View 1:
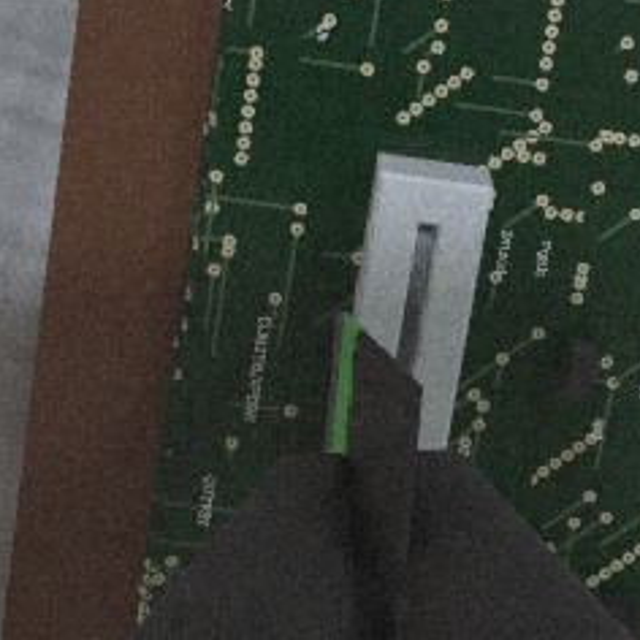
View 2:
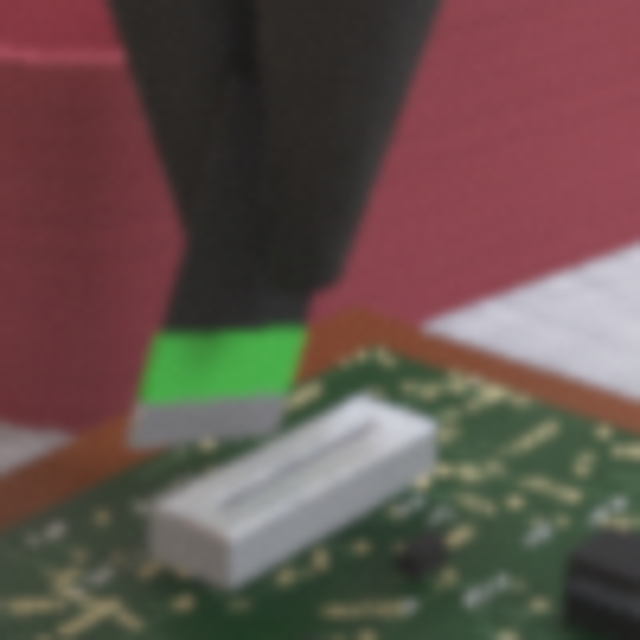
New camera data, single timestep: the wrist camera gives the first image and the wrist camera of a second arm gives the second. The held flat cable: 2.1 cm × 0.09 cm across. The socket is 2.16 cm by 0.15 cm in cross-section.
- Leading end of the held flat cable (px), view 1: [329, 449]
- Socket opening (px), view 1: [406, 354]
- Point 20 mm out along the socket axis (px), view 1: [415, 490]
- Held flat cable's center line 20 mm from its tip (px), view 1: [367, 519]
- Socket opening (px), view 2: [298, 461]
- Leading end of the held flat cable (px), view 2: [203, 438]
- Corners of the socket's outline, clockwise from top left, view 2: [211, 501], [366, 419], [379, 423], [224, 507]
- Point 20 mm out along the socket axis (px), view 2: [301, 252]
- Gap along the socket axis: 3.3 mm
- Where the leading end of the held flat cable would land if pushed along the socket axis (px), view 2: [203, 472]
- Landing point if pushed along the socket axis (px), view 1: [330, 428]

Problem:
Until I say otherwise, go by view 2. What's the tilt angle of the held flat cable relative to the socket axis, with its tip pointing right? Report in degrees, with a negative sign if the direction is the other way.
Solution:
-16

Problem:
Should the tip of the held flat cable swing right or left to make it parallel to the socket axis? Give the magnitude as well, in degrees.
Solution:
Right, 16 deg

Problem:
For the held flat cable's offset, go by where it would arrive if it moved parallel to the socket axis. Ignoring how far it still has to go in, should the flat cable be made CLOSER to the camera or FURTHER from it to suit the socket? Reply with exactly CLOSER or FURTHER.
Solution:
FURTHER

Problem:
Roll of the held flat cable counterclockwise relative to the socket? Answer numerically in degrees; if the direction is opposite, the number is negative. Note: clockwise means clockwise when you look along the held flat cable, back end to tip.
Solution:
2

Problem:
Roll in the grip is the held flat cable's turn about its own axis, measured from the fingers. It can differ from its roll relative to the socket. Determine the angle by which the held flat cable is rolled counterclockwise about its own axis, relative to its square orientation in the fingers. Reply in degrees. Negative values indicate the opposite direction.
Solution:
-6

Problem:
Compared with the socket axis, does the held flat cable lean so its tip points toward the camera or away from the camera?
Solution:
Toward

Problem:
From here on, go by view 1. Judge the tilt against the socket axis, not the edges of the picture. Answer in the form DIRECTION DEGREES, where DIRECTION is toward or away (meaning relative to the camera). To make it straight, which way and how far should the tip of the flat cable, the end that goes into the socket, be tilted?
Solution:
toward 16

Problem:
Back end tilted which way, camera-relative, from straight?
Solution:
Toward the camera.
